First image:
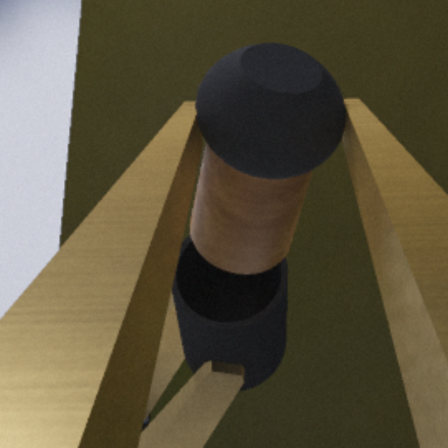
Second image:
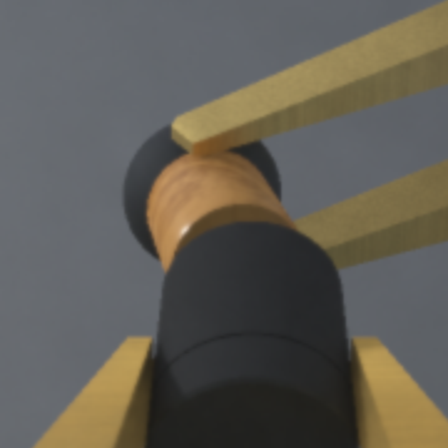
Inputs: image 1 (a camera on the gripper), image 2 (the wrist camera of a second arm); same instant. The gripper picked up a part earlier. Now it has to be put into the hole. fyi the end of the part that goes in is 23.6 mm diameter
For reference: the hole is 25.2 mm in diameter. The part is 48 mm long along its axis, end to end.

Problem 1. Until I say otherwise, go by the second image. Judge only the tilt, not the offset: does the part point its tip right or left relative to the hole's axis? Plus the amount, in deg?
Right, 11°
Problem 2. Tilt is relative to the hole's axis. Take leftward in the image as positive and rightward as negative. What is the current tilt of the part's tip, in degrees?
-11°
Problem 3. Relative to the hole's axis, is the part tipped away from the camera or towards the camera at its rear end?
Away
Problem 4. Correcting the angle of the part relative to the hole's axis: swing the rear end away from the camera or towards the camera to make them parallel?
Towards
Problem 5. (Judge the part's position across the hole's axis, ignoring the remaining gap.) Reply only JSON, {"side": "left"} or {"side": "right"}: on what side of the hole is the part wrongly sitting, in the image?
{"side": "left"}
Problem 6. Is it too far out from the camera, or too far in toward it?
Too far out from the camera, 3.0 mm.
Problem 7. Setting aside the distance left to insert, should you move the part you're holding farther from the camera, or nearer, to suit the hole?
Nearer
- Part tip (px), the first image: (239, 234)
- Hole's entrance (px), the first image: (229, 271)
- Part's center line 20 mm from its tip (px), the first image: (255, 170)
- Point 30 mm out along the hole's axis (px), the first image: (223, 200)
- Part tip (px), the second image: (238, 267)
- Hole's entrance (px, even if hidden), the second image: (252, 297)
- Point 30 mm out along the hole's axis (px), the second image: (252, 197)
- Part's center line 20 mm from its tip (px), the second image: (217, 225)
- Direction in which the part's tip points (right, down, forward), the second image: [0.20, 0.35, -0.91]
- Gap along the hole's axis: 12.6 mm
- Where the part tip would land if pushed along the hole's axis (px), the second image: (237, 312)
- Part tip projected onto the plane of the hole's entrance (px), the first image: (241, 262)
